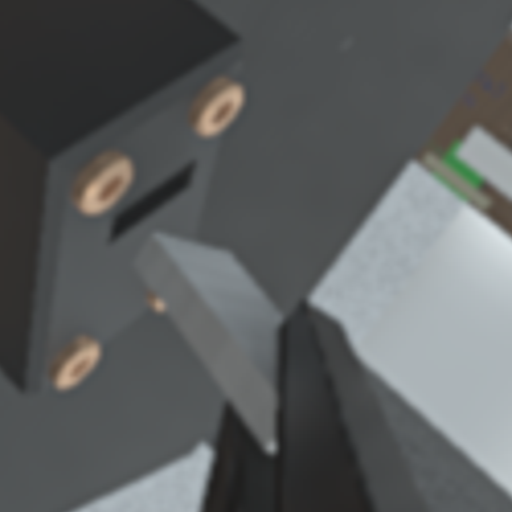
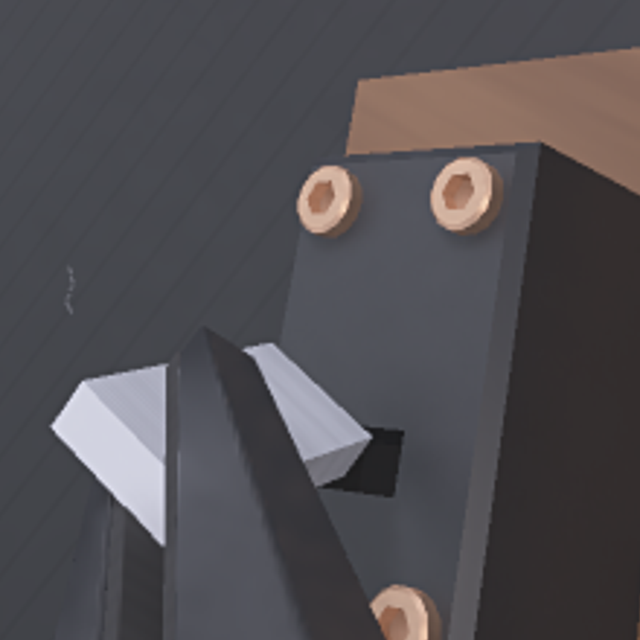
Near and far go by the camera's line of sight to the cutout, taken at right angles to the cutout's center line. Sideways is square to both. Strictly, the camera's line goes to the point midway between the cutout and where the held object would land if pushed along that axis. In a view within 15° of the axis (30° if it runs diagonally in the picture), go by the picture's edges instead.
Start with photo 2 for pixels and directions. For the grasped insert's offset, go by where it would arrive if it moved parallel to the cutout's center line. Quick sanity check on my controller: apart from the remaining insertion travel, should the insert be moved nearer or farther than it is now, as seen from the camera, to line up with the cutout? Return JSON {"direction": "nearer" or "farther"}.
{"direction": "farther"}

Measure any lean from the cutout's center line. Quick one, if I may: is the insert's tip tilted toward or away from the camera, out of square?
Away

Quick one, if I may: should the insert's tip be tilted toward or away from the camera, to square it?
Toward

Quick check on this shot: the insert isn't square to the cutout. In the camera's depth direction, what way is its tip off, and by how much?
Away from the camera, 21°

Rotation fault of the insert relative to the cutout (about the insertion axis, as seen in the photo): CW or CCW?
CW

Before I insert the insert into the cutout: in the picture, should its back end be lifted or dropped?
Lifted

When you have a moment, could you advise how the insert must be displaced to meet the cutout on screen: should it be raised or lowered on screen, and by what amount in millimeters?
Lowered, 3.0 mm

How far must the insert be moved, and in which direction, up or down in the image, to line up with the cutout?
3.0 mm down
